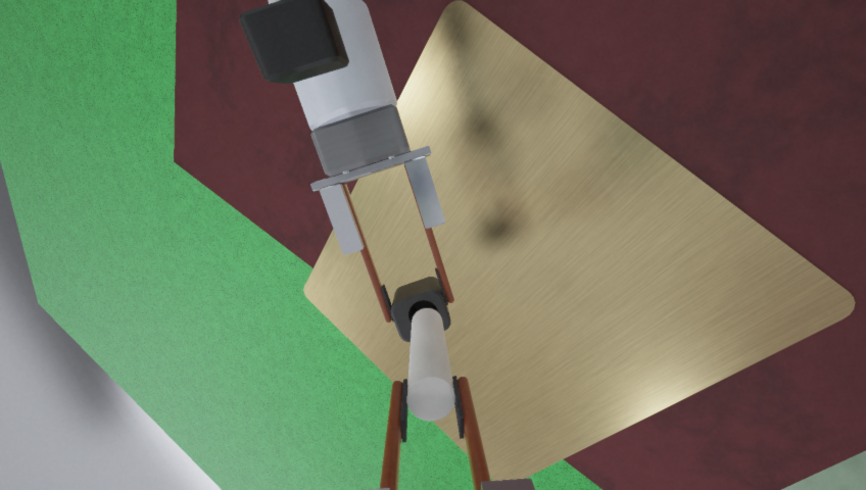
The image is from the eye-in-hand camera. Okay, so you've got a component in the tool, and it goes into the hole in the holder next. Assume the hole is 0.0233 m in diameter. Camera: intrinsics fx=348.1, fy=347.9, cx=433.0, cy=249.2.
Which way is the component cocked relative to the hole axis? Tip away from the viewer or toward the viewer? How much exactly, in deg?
0°
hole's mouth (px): (423, 314)
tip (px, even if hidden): (427, 322)
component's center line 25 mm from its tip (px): (427, 336)
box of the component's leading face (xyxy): [413, 309, 440, 335]
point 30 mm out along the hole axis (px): (423, 330)
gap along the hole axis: 16.1 mm
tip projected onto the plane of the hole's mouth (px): (426, 314)
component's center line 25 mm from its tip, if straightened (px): (427, 336)
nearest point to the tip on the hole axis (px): (423, 322)
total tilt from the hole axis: 0°
